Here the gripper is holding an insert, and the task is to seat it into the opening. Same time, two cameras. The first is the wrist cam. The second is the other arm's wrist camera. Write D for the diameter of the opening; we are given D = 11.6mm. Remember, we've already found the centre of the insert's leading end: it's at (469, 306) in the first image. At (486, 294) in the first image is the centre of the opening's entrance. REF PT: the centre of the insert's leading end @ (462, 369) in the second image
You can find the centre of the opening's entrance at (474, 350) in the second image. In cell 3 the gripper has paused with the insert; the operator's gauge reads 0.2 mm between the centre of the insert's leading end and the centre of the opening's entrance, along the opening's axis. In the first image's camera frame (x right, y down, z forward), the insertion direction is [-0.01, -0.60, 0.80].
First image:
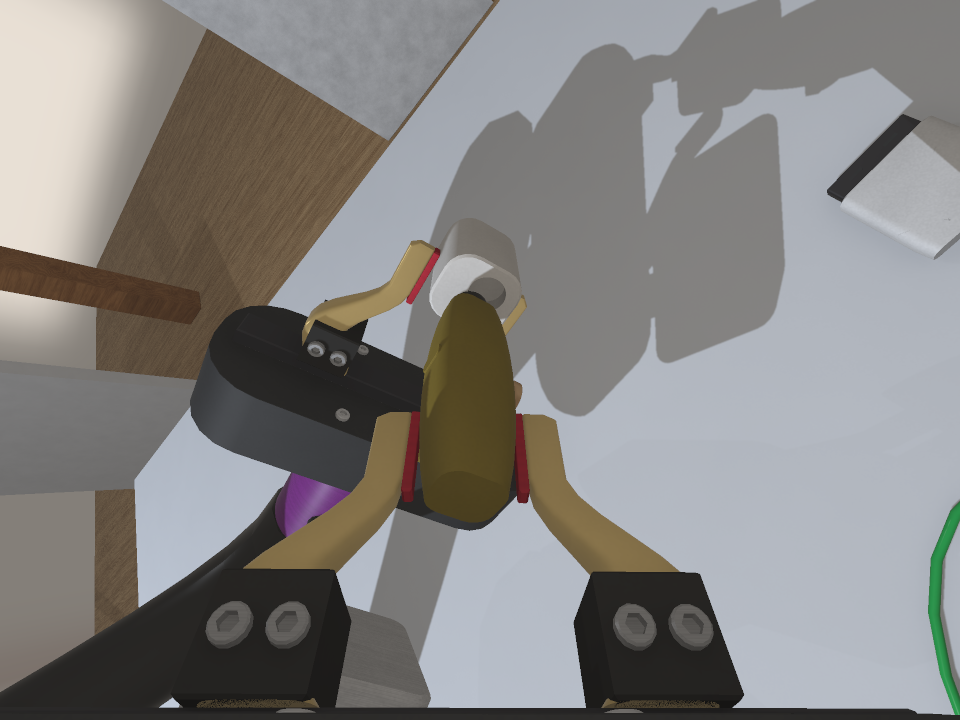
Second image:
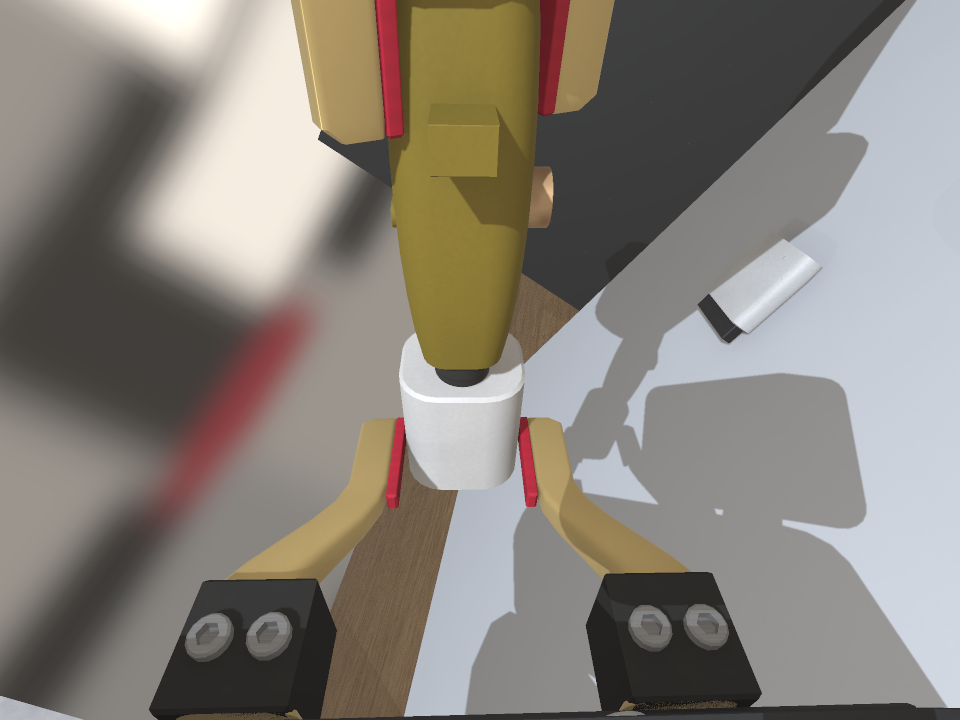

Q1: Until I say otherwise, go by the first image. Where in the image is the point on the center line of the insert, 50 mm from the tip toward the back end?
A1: (467, 421)

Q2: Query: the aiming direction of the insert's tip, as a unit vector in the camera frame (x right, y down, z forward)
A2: [-0.01, -0.60, 0.80]

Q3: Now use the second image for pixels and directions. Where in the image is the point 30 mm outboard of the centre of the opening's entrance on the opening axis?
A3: (476, 214)

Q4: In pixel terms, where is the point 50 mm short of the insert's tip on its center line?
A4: (462, 87)

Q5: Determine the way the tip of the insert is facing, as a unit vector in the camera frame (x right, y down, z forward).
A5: [-0.02, 0.75, 0.66]

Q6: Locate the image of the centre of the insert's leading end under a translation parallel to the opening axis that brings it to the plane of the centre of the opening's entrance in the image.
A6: (462, 369)

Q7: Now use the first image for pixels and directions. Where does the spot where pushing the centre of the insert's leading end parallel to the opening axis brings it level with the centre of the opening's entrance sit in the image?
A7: (469, 305)

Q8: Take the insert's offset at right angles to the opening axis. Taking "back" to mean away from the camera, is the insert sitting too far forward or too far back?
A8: too far back

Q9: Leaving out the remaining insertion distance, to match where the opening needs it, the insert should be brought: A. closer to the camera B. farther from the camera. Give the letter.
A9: A

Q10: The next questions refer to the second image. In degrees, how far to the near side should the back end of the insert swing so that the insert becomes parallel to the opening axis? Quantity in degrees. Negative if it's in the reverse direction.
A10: 0
